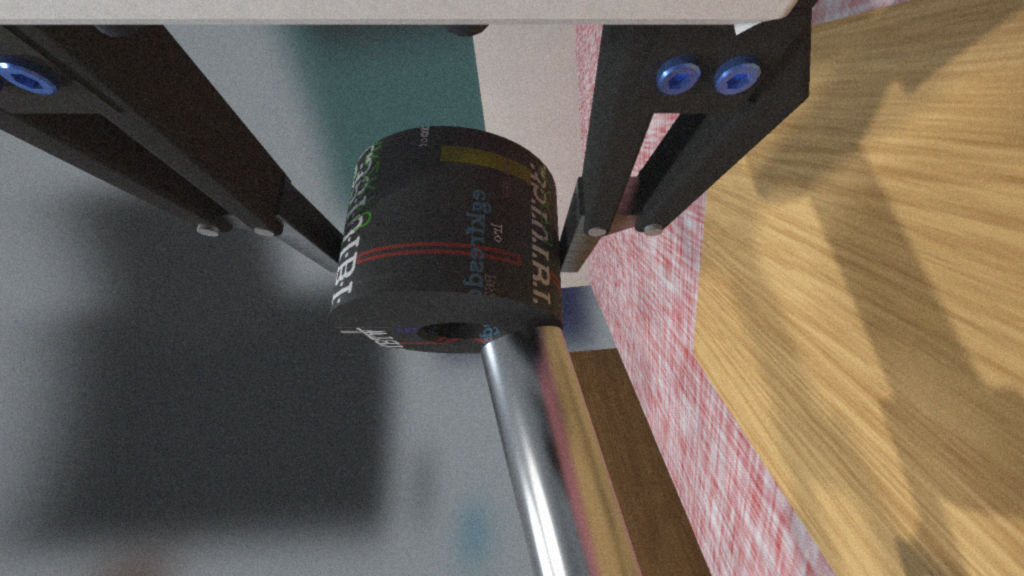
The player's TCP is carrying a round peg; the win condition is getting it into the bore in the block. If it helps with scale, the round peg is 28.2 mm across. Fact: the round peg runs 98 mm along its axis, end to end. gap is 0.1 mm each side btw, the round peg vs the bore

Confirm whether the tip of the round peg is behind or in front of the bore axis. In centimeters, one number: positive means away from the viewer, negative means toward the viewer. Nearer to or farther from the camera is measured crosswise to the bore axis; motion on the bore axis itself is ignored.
-1.11
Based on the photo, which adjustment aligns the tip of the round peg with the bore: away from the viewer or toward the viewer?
Away
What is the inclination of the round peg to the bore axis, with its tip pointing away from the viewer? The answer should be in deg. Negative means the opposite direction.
3
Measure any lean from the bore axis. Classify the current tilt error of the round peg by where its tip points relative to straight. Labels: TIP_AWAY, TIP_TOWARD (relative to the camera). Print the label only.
TIP_AWAY
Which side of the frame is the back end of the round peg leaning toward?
Right
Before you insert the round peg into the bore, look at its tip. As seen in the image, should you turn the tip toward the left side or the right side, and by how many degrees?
The right side, 15 degrees
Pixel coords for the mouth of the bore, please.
(462, 334)
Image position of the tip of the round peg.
(521, 342)
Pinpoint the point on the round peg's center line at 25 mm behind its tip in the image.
(542, 418)
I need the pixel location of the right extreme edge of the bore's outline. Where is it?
(501, 335)
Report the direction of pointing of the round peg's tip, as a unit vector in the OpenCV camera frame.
[-0.26, -0.89, 0.39]
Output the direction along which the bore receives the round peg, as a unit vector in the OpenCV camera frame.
[0.00, -0.93, 0.36]
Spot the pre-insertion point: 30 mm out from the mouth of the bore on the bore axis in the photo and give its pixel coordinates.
(458, 421)
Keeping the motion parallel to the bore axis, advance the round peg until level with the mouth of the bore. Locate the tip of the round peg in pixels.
(521, 327)
